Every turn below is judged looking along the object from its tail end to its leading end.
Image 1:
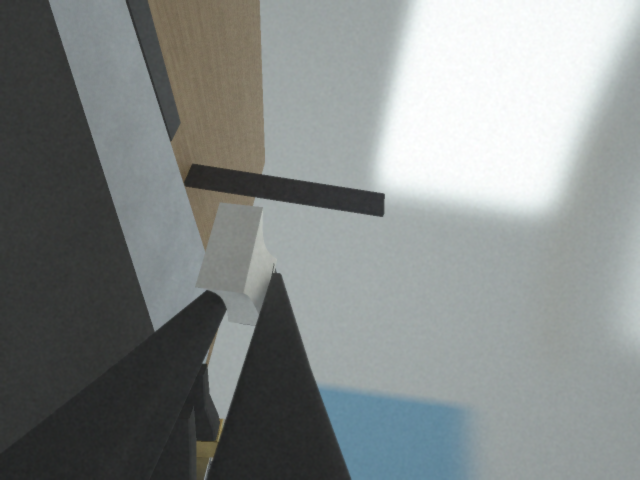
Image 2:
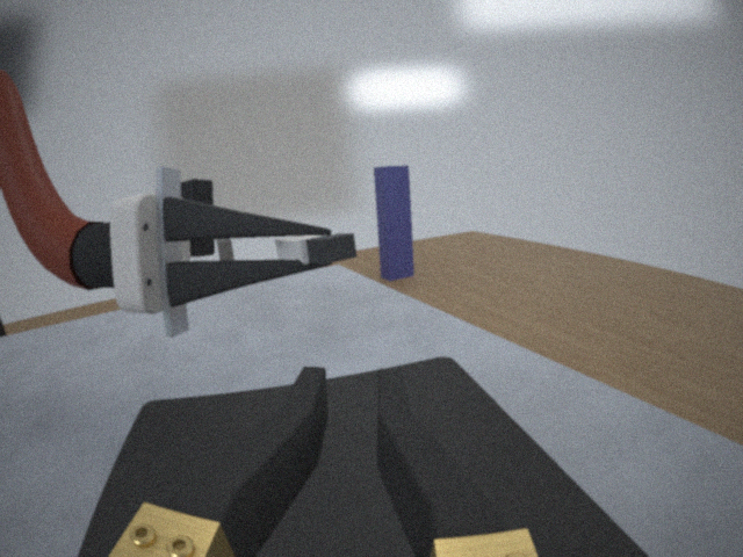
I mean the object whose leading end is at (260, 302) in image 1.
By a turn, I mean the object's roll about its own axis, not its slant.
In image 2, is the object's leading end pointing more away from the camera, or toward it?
toward
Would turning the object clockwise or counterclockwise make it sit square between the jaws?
counterclockwise
